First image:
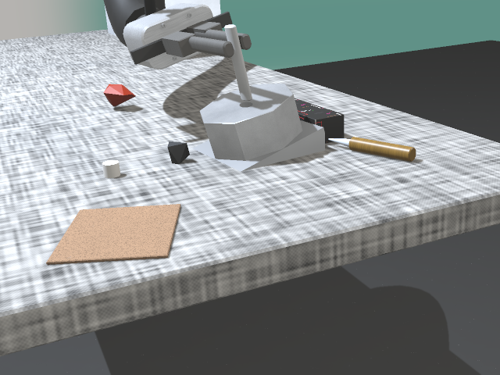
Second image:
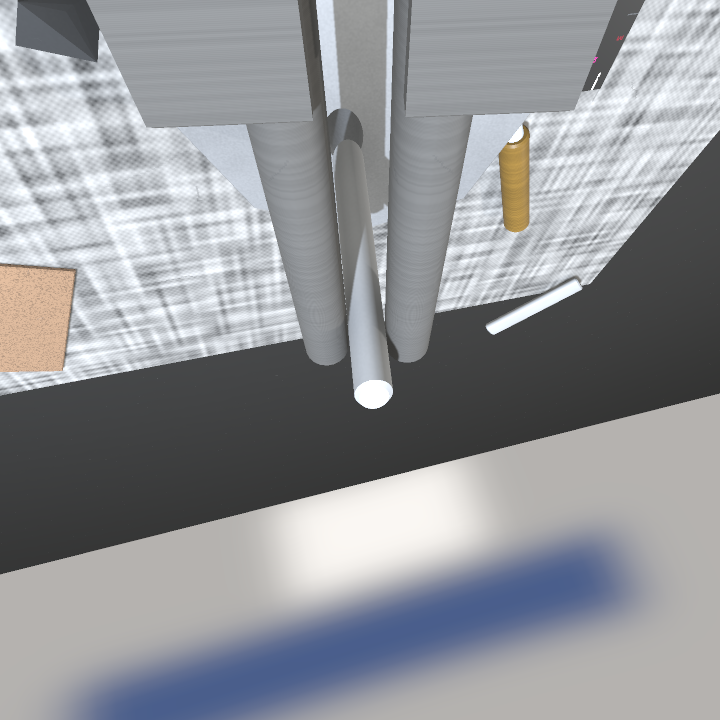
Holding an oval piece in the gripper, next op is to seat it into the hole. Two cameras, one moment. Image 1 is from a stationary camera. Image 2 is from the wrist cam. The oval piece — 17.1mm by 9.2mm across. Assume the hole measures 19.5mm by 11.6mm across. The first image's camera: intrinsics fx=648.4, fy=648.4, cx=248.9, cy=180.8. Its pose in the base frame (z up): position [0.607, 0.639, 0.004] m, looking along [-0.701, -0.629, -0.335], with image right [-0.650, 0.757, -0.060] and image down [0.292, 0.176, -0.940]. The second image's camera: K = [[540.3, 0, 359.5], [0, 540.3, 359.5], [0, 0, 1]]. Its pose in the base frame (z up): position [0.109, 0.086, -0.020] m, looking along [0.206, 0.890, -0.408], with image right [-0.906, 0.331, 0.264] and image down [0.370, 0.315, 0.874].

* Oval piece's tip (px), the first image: [246, 99]
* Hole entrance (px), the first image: [245, 104]
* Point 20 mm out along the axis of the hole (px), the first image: [240, 86]
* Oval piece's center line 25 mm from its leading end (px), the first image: [241, 75]
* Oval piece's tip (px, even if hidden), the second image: [348, 160]
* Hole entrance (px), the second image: [343, 135]
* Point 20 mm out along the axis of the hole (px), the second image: [344, 188]
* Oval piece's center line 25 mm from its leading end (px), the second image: [355, 227]
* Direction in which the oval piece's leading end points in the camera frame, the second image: [-0.09, -0.90, 0.43]
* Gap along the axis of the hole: 6.2 mm
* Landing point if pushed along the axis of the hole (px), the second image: [347, 144]
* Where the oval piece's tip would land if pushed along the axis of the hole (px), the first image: [248, 104]
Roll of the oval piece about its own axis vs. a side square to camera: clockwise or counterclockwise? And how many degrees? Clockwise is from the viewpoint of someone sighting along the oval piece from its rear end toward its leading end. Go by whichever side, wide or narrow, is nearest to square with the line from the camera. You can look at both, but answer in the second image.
Clockwise, 2°
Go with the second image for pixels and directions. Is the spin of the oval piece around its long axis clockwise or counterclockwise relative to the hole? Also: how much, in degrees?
Clockwise, 1°
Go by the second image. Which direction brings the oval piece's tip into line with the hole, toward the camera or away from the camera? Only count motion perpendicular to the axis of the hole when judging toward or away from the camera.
Toward
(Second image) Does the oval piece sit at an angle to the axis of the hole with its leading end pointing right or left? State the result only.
Left
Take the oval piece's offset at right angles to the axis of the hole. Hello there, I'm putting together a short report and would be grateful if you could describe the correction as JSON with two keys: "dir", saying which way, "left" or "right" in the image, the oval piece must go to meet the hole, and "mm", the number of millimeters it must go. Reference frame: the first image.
{"dir": "left", "mm": 2.4}
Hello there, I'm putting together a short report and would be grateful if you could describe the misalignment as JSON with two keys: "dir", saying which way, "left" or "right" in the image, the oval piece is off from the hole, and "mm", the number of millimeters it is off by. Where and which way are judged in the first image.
{"dir": "right", "mm": 2.4}
